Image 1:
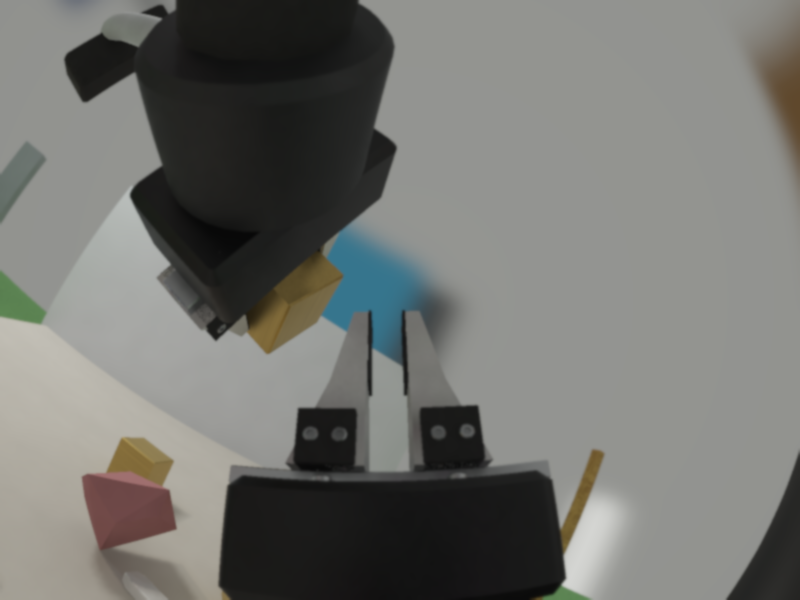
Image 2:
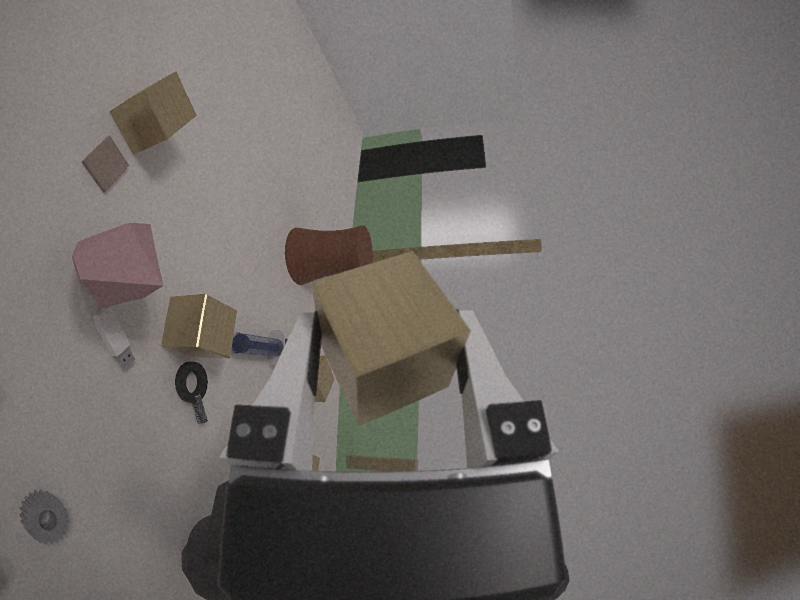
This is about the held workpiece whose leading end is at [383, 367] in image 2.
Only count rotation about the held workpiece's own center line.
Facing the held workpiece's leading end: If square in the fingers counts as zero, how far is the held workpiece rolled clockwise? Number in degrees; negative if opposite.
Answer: 25
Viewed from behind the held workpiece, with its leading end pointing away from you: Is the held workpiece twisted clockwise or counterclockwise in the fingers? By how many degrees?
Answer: Counterclockwise, 25°
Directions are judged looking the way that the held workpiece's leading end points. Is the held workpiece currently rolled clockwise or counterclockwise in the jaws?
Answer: Counterclockwise
